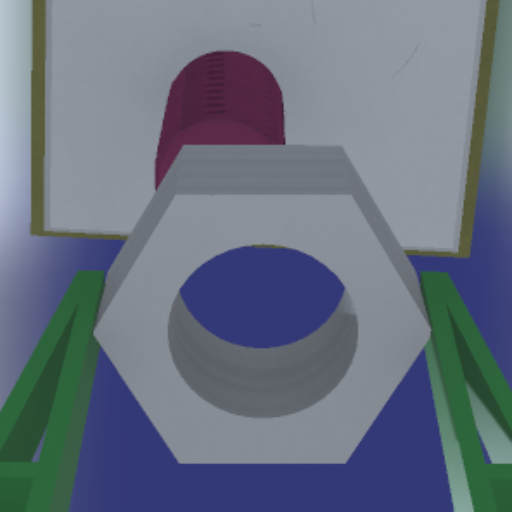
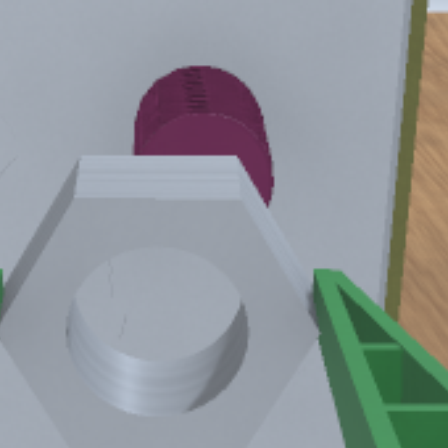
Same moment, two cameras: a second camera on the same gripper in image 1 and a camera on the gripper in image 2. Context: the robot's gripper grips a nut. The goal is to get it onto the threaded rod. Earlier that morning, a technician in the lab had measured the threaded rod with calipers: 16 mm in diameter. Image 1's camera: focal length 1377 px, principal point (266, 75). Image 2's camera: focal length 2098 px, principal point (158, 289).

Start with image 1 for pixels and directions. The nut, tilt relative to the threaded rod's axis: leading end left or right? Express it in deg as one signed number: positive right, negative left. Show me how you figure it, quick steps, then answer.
Leading end at (262, 270)
10 mm back along its center line: (262, 315)
If it were straight, that would be at (262, 320)
The difference has a component of 0.4 px right
At about 11.18 px/mm, that's 0.4 / 11.18 = 0.0 mm
Its back end leans asin(0.0 / 10) = 0° that way
Answer: 0
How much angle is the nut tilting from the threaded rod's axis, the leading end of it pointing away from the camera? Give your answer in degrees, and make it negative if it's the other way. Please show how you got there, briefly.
If it were straight, the nut would be seen about 26° from end-on
It's seen about 23° from end-on
Its back end leans 26 - 23 = 3° towards the camera, so its leading end points away from the camera
Answer: 3
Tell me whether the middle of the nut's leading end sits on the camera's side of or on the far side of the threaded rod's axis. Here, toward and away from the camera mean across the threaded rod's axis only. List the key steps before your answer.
Image 1: leading end at (262, 270), threaded rod at (220, 183)
Image 2: leading end at (158, 281), threaded rod at (203, 183)
Let g be the gap along the axis, d the offset away from image 1's camera, and s the offset to the right in image 1
s ≈ 4.7 mm
In image 1 it looks 8.1 mm out along the axis: 0.39 g + 0.92 d - 0.03 s = 8.1
In image 2 it looks 9.2 mm out along the axis: 0.25 g - 0.96 d - 0.11 s = 9.2
Solving: g = 27.9 mm, d = -2.9 mm
Answer: camera's side
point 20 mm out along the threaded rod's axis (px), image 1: (214, 258)
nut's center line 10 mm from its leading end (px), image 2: (157, 318)
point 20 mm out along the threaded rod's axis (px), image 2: (207, 232)
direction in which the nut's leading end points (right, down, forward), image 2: [0.01, -0.34, 0.94]
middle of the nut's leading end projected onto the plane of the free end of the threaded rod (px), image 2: (159, 207)
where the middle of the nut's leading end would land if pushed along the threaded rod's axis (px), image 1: (261, 161)
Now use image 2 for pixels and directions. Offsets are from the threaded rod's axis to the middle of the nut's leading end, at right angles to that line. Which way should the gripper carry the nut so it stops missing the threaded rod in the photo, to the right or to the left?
It should carry it to the right.
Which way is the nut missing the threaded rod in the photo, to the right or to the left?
It's missing it to the left.
